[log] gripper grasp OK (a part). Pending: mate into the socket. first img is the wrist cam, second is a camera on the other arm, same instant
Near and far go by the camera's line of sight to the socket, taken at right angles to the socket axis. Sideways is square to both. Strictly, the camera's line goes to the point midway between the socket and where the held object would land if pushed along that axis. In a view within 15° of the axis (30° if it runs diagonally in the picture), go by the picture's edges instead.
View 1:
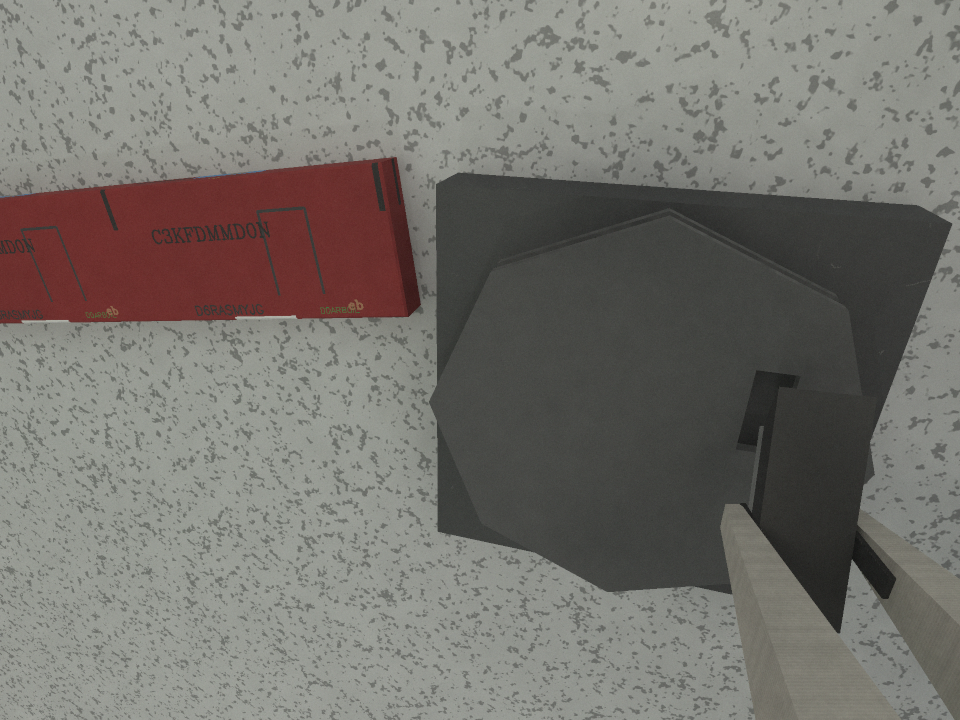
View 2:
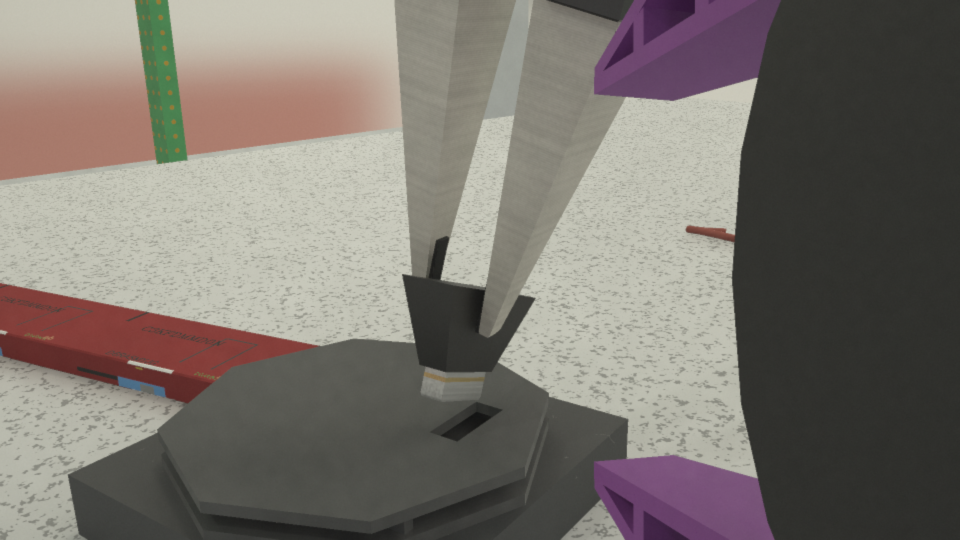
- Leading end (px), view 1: [769, 468]
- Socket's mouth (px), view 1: [766, 414]
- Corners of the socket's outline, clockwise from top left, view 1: [756, 370], [800, 376], [776, 456], [735, 449]
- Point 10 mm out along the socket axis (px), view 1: [774, 438]
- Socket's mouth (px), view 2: [467, 420]
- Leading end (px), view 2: [450, 397]
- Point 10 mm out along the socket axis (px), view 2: [466, 385]
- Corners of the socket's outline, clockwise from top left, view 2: [429, 432], [476, 401], [503, 409], [457, 441]
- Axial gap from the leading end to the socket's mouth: 9.9 mm
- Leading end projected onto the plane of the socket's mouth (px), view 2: [451, 433]
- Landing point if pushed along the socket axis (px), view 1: [762, 443]
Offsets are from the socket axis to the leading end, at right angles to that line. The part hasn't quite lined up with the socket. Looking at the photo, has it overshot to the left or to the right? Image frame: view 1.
It has overshot to the left.
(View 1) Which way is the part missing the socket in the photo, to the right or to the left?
It's missing it to the left.
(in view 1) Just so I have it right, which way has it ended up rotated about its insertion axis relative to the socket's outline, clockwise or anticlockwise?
Anticlockwise
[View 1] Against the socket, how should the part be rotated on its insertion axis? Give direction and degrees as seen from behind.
Clockwise 1.6°
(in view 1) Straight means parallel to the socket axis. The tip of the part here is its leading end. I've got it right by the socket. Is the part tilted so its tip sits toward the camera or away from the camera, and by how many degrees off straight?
Tip away from the camera, 19.0°
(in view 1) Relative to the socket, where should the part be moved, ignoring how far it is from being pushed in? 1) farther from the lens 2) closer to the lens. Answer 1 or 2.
2
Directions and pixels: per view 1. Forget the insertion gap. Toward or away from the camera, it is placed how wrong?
Too far away from the camera
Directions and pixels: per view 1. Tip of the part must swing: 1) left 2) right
2
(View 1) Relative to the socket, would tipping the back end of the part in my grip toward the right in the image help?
No
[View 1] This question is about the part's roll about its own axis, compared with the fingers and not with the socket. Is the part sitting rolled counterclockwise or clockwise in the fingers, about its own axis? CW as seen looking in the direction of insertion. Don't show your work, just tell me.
Clockwise
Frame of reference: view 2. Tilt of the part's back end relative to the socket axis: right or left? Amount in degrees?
12.8 degrees right
